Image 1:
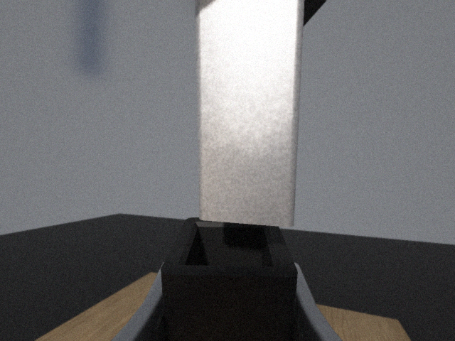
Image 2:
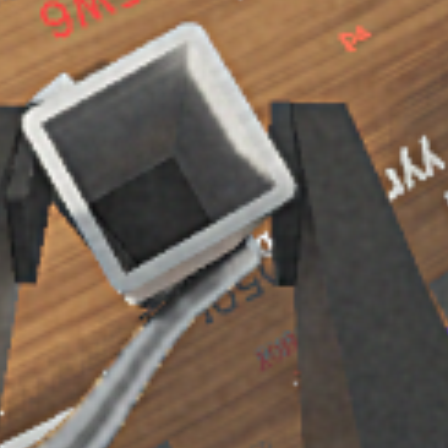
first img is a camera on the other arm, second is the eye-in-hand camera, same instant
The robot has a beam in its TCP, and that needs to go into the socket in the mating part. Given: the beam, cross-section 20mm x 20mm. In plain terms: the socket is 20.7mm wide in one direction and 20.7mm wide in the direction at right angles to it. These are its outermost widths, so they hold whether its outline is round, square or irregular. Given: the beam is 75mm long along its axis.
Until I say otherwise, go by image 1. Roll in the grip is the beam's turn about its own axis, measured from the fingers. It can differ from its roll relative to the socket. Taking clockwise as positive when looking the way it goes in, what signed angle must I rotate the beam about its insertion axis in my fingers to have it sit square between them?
30°

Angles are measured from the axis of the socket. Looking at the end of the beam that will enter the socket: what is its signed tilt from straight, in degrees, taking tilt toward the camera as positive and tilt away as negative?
3°

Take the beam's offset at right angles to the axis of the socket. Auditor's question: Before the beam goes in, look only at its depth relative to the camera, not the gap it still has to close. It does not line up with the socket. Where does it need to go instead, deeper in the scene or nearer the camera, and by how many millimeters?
Deeper in the scene, 3.4 mm

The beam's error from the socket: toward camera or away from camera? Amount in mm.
Toward camera, 3.4 mm.

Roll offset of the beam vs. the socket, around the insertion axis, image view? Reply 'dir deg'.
cw 10

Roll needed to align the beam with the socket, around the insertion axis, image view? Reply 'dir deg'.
ccw 10
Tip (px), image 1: (249, 208)
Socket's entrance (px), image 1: (229, 240)
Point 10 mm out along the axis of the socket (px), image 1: (230, 205)
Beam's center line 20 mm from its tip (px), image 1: (250, 126)
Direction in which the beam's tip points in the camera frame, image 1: [0.00, 0.99, 0.15]
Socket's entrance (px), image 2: (154, 193)
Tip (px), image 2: (154, 224)
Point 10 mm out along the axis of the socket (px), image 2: (152, 188)
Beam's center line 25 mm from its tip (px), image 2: (155, 209)
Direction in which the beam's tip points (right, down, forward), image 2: [0.09, 0.23, 0.97]
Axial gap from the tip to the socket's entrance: 10.5 mm
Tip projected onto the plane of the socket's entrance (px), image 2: (156, 227)
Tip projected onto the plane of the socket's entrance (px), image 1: (248, 247)
